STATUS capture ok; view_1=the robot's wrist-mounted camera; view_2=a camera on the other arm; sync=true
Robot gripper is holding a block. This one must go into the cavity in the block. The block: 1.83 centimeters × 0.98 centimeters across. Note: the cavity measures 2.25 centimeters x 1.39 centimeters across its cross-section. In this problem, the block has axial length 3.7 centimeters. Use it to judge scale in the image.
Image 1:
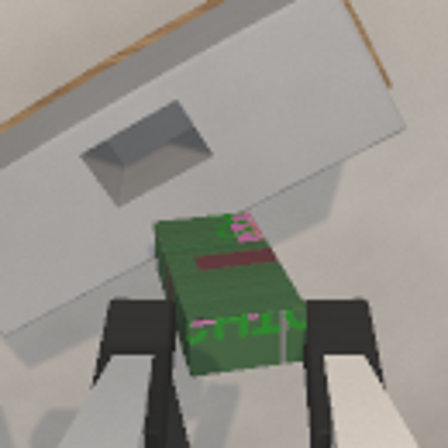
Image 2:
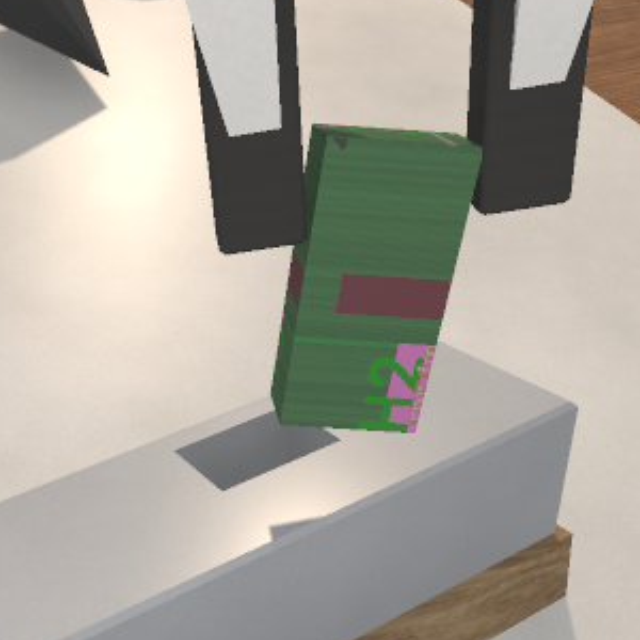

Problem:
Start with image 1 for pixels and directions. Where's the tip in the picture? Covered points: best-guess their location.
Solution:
[202, 239]
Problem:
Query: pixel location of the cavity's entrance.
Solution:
[146, 155]
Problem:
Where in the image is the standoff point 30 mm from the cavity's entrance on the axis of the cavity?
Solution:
[138, 233]
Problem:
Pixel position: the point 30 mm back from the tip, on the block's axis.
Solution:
[238, 319]
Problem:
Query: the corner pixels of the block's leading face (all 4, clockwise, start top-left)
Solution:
[153, 221], [249, 211], [249, 257], [156, 268]
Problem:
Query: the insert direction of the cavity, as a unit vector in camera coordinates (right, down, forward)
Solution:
[-0.05, -0.55, 0.83]
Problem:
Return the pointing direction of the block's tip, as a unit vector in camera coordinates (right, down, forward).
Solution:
[-0.23, -0.46, 0.86]
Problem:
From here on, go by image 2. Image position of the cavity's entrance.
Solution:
[256, 445]
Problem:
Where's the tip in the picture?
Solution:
[340, 413]
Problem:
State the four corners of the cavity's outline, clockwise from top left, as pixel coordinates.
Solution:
[173, 450], [286, 404], [341, 440], [222, 491]
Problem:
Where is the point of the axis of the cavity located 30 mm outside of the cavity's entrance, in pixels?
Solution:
[250, 267]
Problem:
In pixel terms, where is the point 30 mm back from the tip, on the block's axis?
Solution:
[383, 195]
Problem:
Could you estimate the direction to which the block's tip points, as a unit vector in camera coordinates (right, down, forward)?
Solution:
[-0.07, 0.88, 0.47]
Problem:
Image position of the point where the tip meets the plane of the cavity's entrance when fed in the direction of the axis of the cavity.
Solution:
[338, 484]
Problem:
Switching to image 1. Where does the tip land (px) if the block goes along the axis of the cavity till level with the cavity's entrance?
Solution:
[201, 208]
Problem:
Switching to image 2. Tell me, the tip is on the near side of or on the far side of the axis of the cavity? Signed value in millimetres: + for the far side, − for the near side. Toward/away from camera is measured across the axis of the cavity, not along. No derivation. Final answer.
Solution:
-10.7
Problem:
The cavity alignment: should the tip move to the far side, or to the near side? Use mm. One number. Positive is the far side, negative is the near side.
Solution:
10.7
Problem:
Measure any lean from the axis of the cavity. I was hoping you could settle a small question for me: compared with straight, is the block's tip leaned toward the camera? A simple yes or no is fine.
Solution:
Yes
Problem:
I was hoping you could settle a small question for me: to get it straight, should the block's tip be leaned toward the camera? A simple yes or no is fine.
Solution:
No
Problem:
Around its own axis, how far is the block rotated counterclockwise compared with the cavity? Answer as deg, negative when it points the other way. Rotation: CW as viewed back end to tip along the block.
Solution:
-29
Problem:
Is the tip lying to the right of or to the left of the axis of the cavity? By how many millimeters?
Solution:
right, 12.2 mm
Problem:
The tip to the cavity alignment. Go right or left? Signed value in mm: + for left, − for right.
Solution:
12.2
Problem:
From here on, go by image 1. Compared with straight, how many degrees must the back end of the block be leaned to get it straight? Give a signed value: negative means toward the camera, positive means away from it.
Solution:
+6°
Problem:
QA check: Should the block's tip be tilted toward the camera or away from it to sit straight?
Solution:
The tip should be tilted 6° toward the camera.
